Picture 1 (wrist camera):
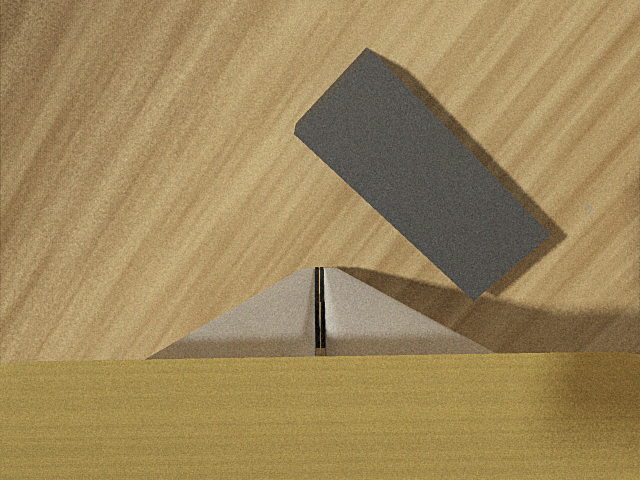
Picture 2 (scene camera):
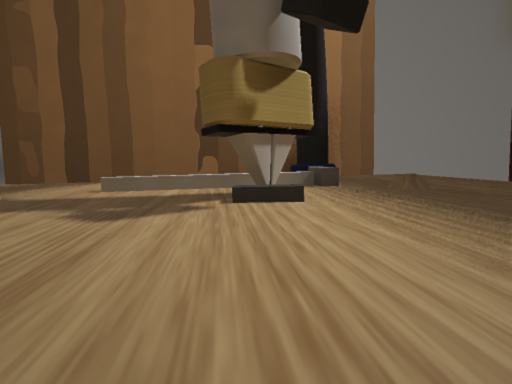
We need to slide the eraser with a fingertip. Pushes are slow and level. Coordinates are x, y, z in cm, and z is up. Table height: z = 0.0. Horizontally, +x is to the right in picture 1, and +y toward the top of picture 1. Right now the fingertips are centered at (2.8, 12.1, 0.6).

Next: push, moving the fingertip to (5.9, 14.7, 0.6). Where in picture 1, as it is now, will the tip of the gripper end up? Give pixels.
(465, 179)

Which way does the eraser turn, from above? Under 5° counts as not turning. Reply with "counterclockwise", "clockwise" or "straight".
counterclockwise

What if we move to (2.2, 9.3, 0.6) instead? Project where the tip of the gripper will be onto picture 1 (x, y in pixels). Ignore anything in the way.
(294, 390)
